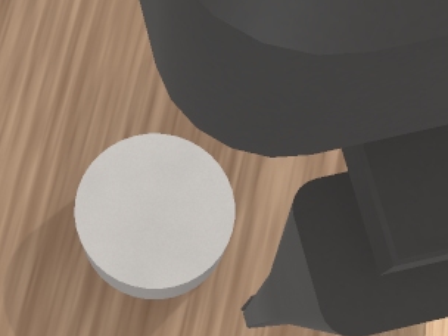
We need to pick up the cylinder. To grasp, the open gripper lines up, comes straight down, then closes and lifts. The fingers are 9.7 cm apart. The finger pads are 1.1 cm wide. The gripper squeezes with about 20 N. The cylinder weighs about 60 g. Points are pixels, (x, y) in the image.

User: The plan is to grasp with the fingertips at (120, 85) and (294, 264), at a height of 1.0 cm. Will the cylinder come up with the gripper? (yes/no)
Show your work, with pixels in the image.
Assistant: Way in: clear.
The fingers overlap it by 1.5 cm from their tips.
They meet a corner or a slope.
That's too steep for friction to hold.
Answer: no
